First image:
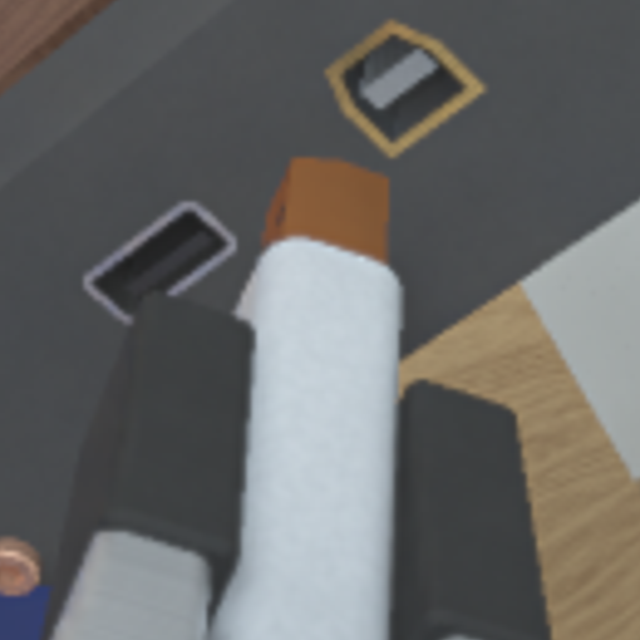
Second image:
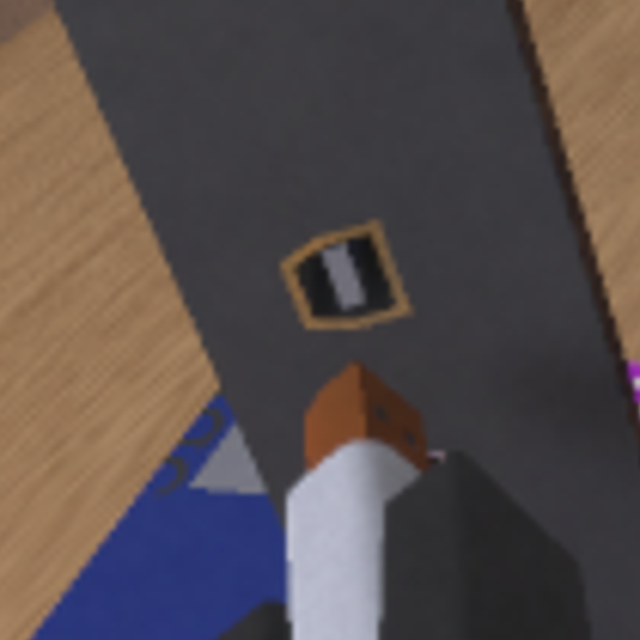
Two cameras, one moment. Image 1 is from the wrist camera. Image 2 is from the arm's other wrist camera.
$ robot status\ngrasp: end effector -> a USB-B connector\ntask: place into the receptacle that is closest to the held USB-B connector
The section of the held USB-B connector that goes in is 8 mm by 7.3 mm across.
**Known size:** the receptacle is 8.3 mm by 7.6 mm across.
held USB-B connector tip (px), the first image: (325, 199)
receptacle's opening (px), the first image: (398, 84)
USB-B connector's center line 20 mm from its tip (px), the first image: (306, 390)
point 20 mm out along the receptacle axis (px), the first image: (379, 237)
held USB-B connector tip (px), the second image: (357, 411)
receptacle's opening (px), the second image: (343, 281)
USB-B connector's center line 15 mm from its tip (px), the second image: (372, 529)
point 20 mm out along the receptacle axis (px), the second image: (347, 421)
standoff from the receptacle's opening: 11 mm
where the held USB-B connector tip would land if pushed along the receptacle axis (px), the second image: (355, 335)
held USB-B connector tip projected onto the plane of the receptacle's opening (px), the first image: (339, 118)

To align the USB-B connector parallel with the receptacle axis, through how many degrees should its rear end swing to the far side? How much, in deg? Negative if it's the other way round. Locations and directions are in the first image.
-2

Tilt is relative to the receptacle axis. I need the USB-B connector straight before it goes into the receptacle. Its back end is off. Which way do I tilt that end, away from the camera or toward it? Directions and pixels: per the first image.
Toward the camera.

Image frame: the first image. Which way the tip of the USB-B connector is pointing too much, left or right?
It points too much to the left.

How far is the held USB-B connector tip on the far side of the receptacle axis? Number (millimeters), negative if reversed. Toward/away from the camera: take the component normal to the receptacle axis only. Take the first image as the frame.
4

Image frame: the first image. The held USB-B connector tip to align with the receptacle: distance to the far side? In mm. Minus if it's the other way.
-4

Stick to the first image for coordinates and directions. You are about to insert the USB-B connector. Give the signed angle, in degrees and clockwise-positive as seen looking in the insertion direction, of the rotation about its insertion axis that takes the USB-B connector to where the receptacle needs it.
+26°

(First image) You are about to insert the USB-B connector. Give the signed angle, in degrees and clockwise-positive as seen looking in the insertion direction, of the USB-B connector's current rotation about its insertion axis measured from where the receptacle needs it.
-26°
